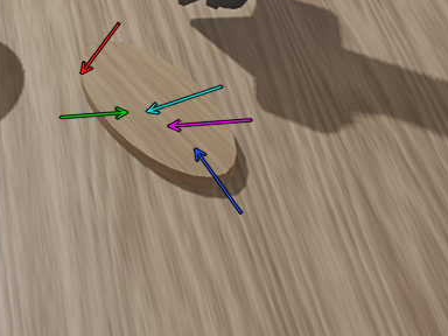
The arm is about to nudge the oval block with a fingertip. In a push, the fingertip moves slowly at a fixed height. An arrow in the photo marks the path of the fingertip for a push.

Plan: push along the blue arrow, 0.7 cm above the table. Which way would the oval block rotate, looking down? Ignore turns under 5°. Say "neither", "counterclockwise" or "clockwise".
neither
